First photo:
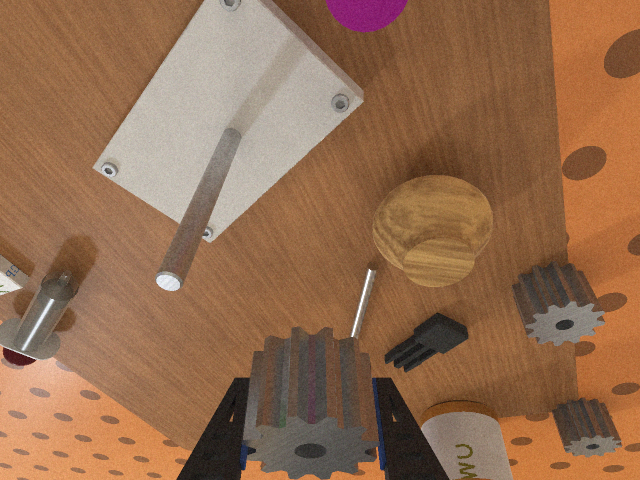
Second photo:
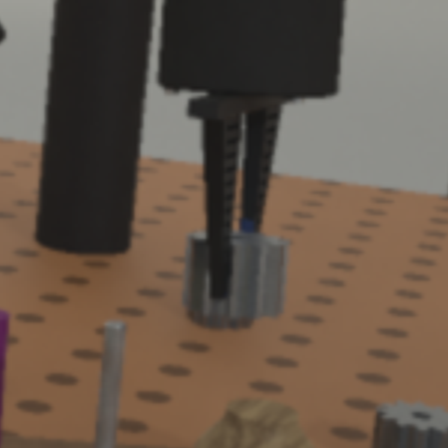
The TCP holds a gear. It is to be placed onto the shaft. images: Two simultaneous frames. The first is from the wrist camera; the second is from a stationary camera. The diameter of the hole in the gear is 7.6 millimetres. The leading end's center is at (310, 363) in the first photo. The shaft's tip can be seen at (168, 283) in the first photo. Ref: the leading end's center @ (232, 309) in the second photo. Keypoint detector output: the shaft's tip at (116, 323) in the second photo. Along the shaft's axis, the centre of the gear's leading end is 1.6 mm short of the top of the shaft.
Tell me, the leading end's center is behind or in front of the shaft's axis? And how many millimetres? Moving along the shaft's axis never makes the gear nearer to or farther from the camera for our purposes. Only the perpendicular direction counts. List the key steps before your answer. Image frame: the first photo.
The first photo: leading end at (310, 363), shaft at (168, 283)
The second photo: leading end at (232, 309), shaft at (116, 323)
Let g be the gap along the axis, d the offset away from the first photo's camera, and s the offset to the right in the first photo
s ≈ 39.8 mm
In the first photo it looks 7.1 mm out along the axis: 0.8 g + 0.59 d - 0.14 s = 7.1
In the second photo it looks 36.8 mm across the axis (right is positive): 0.86 d + 0.5 s = 36.8
Solving: g = 1.3 mm, d = 19.7 mm
So: behind, 19.7 mm

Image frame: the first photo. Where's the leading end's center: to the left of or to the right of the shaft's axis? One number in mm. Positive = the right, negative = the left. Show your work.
Leading end at (310, 363), shaft at (168, 283)
Gap along the axis ≈ 1.6 mm
Pushed straight on, it lands at (311, 358)
Its miss has a component of 155.6 px to the right
Scale that way ≈ 3.91 px/mm
Offset = 155.6 / 3.91 = 39.8 mm
So: +39.8

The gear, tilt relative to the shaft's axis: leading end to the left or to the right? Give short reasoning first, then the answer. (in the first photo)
Leading end at (310, 363)
20 mm back along its center line: (310, 435)
If it were straight, that would be at (304, 437)
The difference has a component of 5.0 px to the right
At about 4.12 px/mm, that's 5.0 / 4.12 = 1.2 mm
Its back end leans asin(1.2 / 20) = 3° that way, so its leading end points to the left
So: left

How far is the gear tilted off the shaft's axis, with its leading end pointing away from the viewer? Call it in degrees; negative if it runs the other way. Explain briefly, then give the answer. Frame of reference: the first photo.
Leading end at (310, 363)
20 mm back along its center line: (310, 435)
If it were straight, that would be at (304, 437)
The difference has a component of 2.5 px toward the viewer
At about 1.93 px/mm, that's 2.5 / 1.93 = 1.3 mm
Its back end leans asin(1.3 / 20) = 4° that way, so its leading end points away from the viewer
So: +4

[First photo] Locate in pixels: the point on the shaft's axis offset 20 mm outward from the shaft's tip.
(136, 356)

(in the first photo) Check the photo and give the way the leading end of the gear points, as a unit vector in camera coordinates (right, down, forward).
[0.00, -0.63, 0.77]

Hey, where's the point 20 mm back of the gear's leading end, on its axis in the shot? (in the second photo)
(236, 248)

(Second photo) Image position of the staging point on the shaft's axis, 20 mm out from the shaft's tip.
(121, 262)

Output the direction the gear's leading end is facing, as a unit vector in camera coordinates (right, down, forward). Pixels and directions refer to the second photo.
[-0.04, 0.99, 0.12]

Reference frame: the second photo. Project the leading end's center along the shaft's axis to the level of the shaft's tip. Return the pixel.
(231, 313)

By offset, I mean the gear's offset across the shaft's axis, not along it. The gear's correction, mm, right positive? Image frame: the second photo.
-35.9 mm

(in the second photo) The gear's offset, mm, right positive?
35.9 mm
